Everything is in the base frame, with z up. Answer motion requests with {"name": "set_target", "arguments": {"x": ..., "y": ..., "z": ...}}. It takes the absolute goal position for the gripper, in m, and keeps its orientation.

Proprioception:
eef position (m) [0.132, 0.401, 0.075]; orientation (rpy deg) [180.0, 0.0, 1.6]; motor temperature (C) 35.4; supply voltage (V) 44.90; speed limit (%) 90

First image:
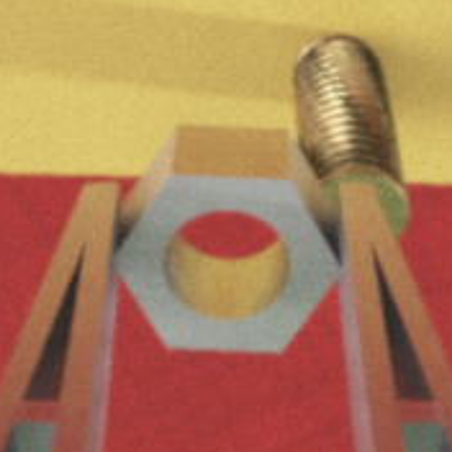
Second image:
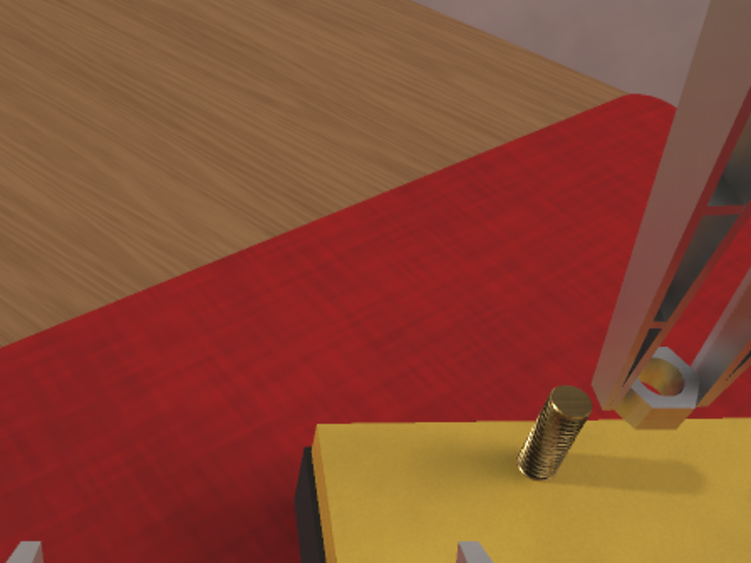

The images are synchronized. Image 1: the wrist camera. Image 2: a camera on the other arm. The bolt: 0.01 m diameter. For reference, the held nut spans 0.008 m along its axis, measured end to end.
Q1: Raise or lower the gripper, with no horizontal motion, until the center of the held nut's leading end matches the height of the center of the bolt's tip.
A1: {"name": "set_target", "arguments": {"x": 0.132, "y": 0.401, "z": 0.068}}
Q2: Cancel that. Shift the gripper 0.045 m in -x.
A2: {"name": "set_target", "arguments": {"x": 0.087, "y": 0.401, "z": 0.075}}
